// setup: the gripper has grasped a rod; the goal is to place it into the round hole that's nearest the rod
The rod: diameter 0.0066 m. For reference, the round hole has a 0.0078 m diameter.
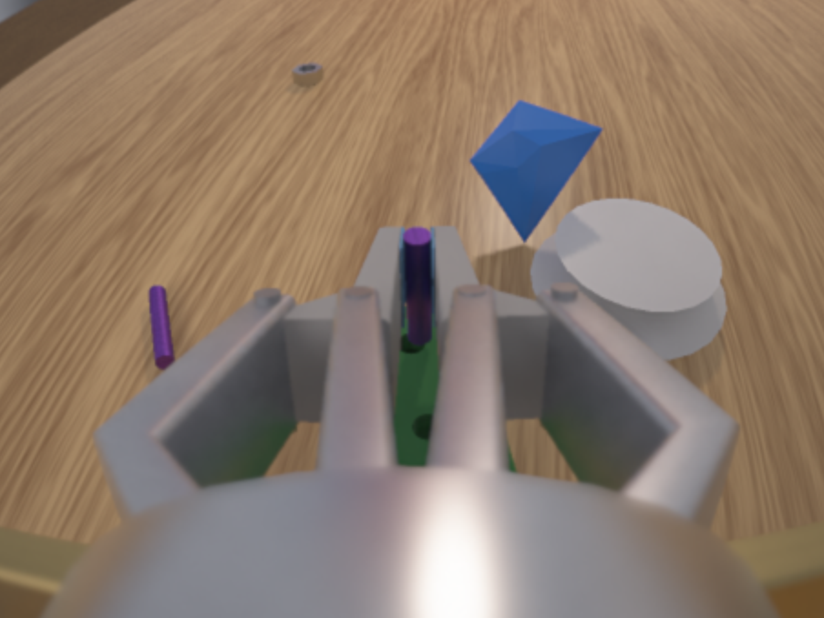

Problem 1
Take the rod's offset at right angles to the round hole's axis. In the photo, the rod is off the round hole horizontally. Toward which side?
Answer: The right side
